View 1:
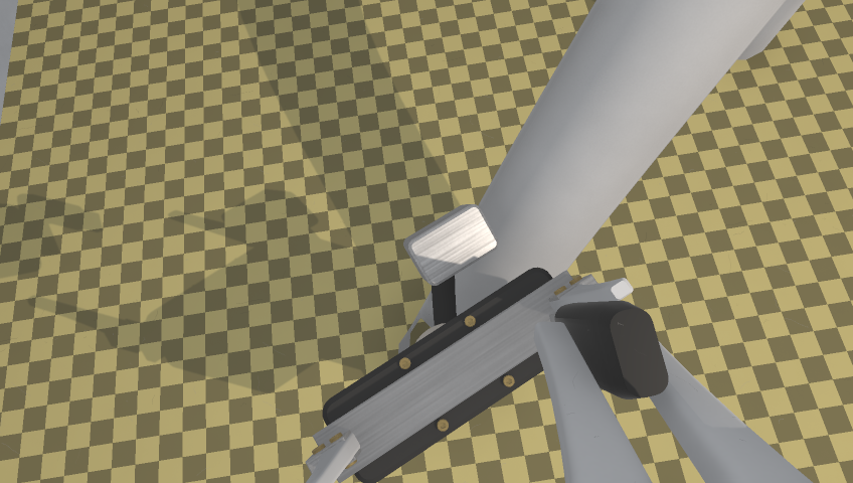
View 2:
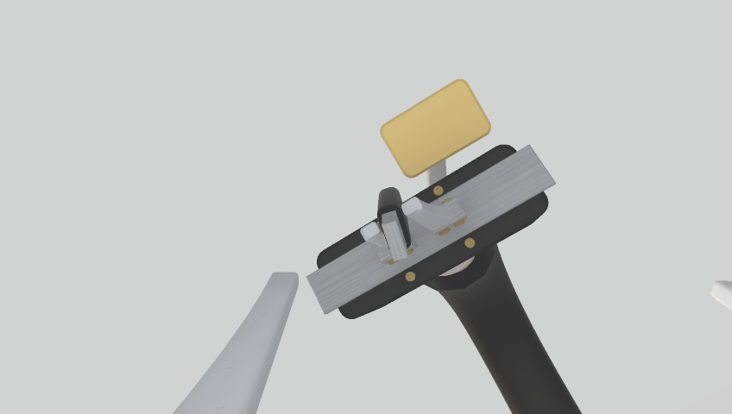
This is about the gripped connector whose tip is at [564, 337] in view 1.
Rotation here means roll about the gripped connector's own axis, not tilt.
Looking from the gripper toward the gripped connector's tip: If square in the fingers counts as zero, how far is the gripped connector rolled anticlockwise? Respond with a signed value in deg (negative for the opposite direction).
14
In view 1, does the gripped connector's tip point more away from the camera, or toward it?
Away
